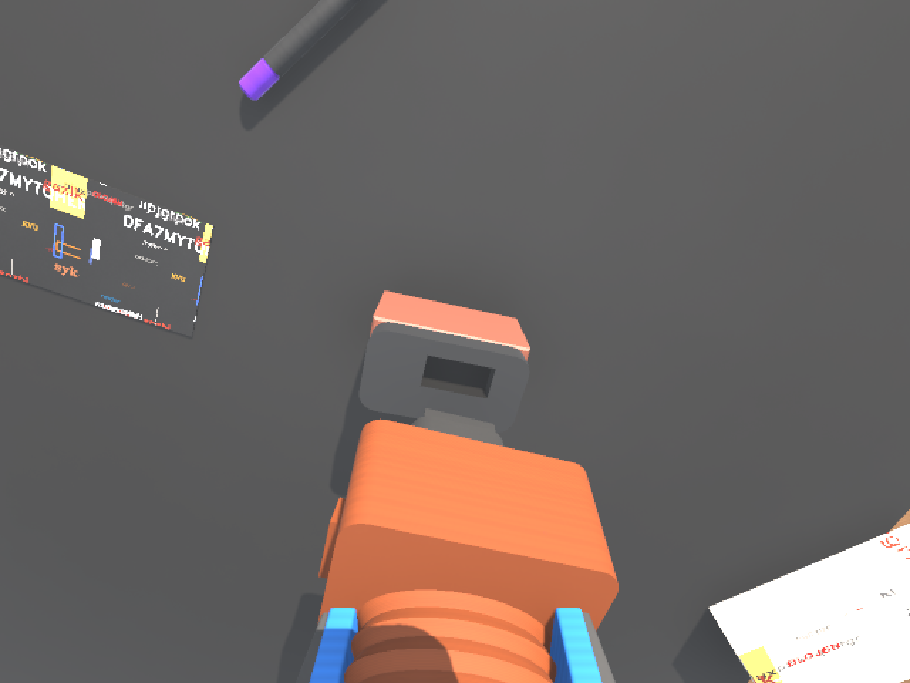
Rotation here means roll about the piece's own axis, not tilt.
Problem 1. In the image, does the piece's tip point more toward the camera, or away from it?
Away
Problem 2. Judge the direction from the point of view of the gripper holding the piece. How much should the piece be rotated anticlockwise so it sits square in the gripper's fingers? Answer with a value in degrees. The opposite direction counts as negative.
15
